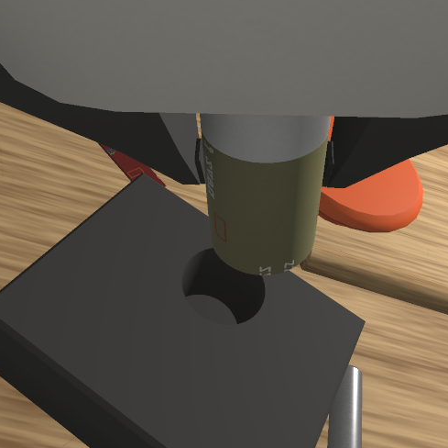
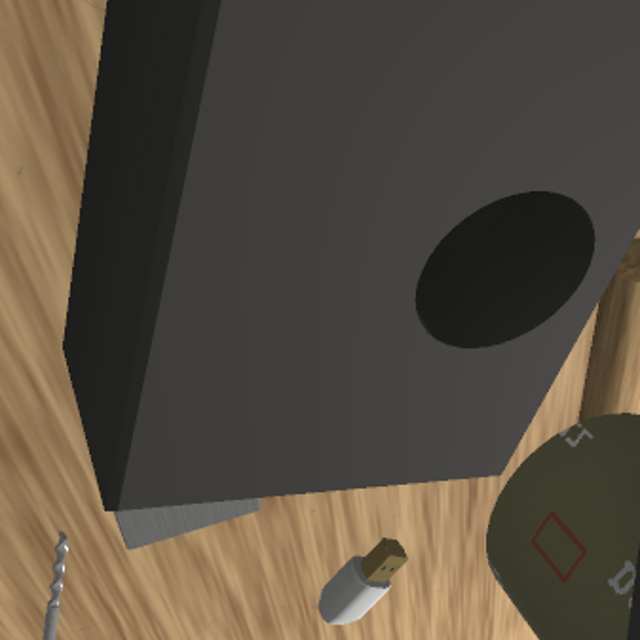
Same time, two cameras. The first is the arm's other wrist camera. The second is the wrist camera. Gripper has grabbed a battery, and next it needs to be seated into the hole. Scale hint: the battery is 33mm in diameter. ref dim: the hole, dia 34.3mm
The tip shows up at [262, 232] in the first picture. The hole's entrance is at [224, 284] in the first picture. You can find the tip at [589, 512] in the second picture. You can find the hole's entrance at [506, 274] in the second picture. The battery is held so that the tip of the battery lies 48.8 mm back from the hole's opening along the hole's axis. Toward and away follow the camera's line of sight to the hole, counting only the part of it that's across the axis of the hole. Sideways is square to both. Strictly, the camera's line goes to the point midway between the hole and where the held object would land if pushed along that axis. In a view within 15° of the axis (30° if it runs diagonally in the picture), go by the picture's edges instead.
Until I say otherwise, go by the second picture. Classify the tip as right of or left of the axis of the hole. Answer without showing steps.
Left
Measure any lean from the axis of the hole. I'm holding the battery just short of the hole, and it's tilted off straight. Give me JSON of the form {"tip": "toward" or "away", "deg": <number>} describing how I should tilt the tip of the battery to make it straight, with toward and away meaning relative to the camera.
{"tip": "toward", "deg": 15.5}
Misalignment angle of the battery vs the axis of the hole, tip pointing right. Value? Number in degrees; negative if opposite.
-8.2
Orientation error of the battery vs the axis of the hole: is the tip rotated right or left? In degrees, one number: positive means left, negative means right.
8.2
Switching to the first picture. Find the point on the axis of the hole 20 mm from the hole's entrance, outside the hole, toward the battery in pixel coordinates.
[238, 256]
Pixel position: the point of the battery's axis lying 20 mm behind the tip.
[263, 186]
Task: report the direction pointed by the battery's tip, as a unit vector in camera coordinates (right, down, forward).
[-0.01, 0.75, 0.66]
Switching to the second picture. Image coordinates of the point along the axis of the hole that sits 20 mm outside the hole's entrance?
[559, 352]
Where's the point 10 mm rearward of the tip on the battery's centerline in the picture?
[626, 553]
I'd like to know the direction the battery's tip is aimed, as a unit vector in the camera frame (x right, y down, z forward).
[-0.38, -0.49, 0.79]
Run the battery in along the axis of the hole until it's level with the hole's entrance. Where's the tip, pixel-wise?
[453, 295]
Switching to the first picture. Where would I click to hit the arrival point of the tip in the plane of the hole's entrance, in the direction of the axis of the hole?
[222, 307]
